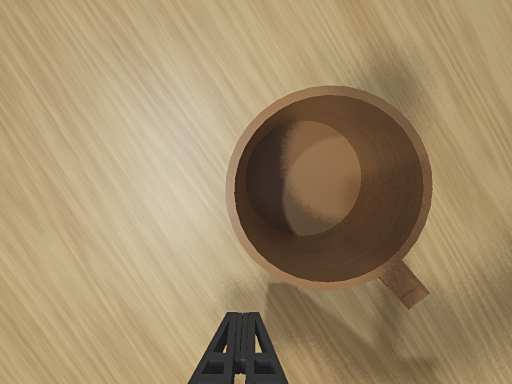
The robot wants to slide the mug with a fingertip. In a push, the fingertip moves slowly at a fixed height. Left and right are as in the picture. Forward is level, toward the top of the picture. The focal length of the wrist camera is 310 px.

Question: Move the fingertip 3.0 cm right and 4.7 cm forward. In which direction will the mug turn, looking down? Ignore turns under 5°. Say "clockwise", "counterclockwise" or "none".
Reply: none

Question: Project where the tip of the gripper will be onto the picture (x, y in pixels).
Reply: [310, 219]

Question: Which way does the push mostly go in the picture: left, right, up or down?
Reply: up

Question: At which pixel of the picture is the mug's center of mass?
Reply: [317, 191]

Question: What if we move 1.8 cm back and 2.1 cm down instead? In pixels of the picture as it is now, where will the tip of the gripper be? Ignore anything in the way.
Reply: [245, 331]

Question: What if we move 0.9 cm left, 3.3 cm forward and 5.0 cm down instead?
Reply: [233, 226]

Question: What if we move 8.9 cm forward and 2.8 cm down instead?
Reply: [246, 130]

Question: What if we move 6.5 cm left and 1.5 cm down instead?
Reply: [119, 302]
